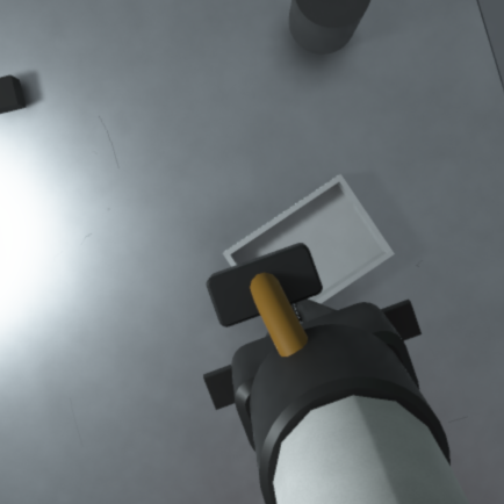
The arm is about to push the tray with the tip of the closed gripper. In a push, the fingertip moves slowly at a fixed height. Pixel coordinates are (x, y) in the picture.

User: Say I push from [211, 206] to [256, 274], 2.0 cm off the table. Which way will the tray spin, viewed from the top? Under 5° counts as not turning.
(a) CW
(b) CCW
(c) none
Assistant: b
